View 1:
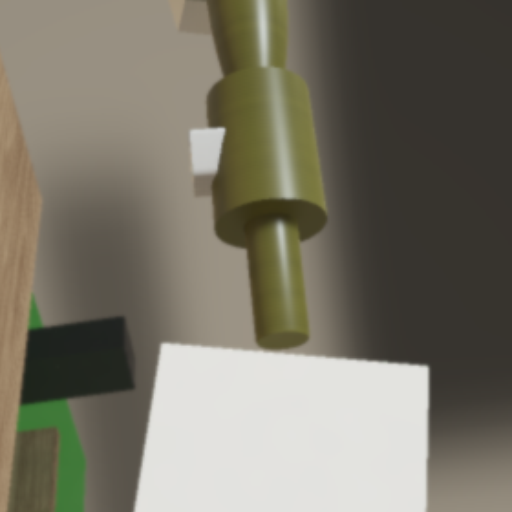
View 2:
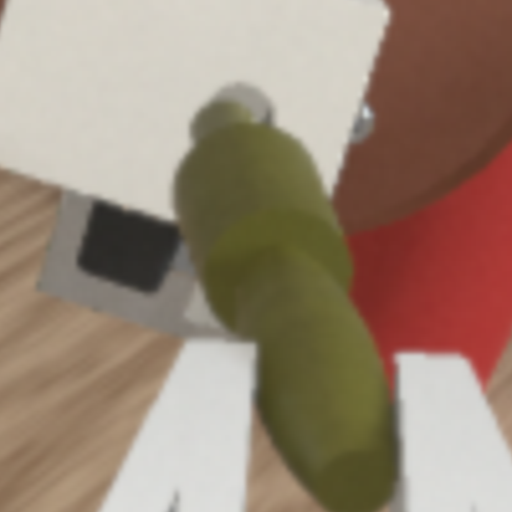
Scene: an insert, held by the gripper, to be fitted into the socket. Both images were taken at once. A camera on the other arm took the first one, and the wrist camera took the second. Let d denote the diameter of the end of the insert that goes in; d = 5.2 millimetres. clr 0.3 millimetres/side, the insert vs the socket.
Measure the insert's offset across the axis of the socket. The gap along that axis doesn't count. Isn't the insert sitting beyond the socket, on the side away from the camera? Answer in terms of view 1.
Yes
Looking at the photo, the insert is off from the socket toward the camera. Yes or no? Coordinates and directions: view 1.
No
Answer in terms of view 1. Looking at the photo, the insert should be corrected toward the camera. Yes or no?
Yes
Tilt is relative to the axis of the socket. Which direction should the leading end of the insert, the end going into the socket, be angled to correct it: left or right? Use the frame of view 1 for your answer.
left
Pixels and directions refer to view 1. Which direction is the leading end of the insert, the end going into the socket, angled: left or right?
right
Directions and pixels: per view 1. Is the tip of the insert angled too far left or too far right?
Too far right
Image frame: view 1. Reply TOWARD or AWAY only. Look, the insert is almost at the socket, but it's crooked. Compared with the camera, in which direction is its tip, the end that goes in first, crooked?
AWAY
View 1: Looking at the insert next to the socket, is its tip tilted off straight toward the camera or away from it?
Its tip is tilted off away from the camera.
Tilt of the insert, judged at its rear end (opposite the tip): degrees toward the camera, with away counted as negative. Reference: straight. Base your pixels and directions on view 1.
12°
